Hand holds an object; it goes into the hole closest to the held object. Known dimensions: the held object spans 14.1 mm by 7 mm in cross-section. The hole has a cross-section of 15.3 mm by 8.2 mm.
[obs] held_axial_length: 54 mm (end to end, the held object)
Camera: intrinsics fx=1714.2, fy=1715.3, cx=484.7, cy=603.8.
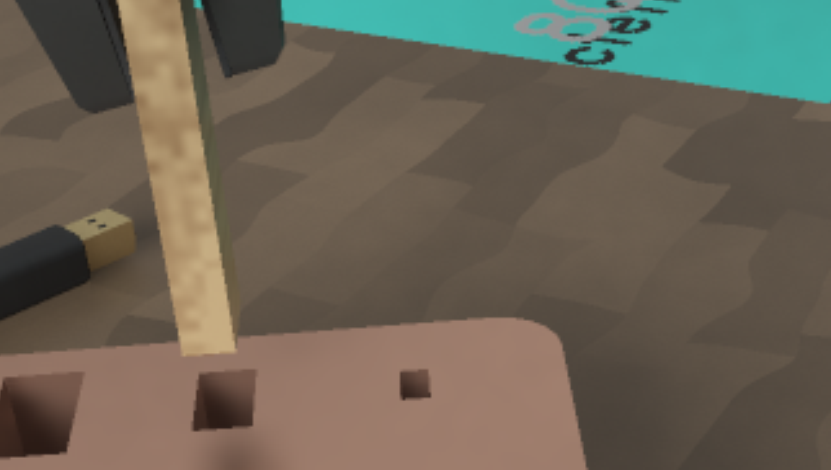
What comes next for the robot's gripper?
It's lined up and straight, so guide it straight in.
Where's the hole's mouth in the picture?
(224, 399)
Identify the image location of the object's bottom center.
(212, 329)
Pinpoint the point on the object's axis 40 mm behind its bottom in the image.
(163, 36)
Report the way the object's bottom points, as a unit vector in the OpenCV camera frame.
[0.05, 0.78, 0.62]
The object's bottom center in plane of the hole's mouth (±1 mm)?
no
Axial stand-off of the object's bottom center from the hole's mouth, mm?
11.0 mm
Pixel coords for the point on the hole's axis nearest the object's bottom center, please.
(213, 329)
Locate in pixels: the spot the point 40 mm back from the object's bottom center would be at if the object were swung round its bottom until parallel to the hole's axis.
(163, 37)
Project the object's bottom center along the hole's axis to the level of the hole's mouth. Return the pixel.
(224, 399)
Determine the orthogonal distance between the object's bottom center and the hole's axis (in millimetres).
0.1 mm
